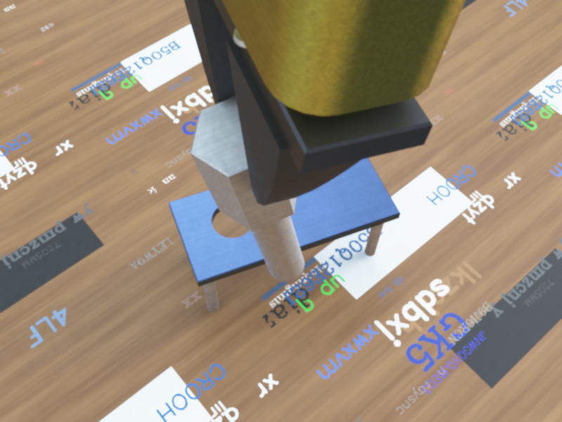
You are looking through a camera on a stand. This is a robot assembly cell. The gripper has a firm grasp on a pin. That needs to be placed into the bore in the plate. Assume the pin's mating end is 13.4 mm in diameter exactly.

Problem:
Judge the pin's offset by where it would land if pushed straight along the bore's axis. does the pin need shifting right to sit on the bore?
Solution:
no
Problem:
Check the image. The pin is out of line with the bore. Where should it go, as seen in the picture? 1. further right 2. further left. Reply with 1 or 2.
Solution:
2
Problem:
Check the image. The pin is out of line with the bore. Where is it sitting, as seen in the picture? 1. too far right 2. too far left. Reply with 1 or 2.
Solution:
1
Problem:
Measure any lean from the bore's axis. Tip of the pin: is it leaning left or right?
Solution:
Right.
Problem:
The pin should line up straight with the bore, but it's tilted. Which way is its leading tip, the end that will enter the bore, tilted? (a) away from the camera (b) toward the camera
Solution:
a
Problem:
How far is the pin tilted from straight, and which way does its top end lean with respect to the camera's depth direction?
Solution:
4 degrees, top end toward the camera
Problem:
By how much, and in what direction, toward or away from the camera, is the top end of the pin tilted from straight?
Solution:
4° toward the camera
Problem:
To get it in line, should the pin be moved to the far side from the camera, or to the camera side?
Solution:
To the far side from the camera, 27.8 mm.
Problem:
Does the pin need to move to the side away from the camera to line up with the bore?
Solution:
Yes
